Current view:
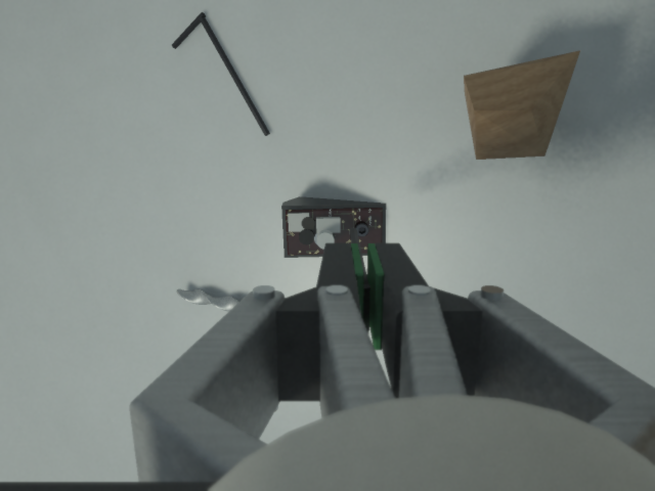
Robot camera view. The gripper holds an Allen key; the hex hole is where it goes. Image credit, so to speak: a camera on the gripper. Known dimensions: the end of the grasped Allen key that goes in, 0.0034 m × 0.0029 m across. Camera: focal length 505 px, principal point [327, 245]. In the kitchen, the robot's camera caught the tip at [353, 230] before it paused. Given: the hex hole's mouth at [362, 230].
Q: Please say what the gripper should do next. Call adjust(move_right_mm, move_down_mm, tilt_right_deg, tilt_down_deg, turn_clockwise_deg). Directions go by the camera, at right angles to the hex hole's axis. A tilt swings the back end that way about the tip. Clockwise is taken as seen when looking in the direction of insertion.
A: adjust(5.3, 5.6, 0, 0, -1)
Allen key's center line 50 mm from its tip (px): [360, 271]
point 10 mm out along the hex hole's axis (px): [363, 236]
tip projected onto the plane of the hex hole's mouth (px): [350, 218]
